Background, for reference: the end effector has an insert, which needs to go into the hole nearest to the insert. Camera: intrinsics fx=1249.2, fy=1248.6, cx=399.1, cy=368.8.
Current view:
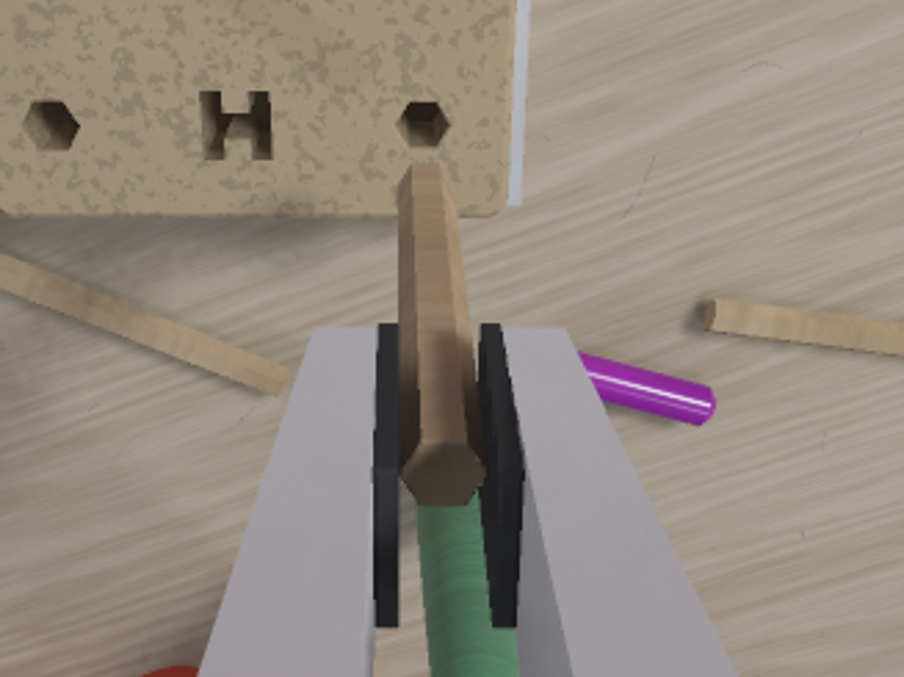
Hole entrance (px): (422, 126)
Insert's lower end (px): (425, 185)
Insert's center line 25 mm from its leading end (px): (429, 246)
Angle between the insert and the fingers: 0°
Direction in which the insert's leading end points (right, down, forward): [0.00, -0.46, 0.89]
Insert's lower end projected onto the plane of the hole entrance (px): (422, 127)

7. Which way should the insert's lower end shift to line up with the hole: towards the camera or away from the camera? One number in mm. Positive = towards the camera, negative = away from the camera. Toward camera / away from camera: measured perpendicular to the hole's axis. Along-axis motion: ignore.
0.3

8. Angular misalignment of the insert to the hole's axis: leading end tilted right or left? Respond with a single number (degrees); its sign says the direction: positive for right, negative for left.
0
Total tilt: 0°
